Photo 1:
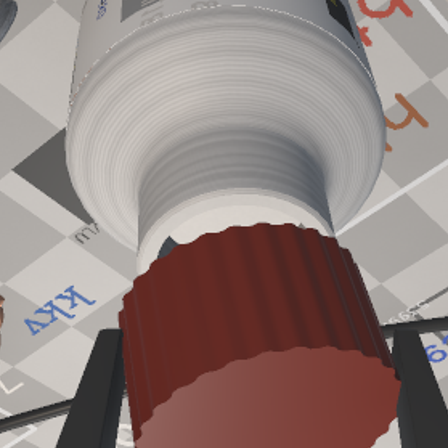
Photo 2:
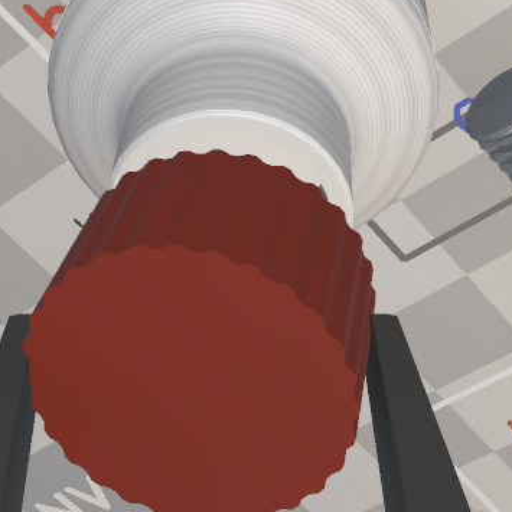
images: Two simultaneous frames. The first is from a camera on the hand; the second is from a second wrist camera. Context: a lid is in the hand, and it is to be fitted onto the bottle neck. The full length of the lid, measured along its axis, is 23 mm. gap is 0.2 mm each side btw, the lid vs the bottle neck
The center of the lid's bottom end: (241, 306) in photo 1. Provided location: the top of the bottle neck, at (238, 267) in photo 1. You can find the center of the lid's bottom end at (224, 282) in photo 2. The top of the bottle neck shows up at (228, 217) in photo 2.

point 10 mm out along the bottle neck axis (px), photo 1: (242, 309)
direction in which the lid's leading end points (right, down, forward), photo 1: [-0.21, -0.68, 0.71]
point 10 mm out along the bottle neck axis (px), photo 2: (223, 262)
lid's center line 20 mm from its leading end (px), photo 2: (191, 377)
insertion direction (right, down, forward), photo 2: [0.08, -0.51, 0.85]
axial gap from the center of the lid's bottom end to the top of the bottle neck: 11.4 mm
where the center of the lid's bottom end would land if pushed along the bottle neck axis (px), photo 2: (229, 231)
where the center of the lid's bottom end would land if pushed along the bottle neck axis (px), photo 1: (236, 257)
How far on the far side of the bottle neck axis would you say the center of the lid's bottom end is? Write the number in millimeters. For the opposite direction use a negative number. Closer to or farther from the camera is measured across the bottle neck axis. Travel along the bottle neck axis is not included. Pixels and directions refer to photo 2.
2.3
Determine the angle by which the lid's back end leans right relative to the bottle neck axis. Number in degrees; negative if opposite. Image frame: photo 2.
-8
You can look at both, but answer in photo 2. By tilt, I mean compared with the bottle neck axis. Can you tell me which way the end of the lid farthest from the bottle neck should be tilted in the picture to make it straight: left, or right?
Right
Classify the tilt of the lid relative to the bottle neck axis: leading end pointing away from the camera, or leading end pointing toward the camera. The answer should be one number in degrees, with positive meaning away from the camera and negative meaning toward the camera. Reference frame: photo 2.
5
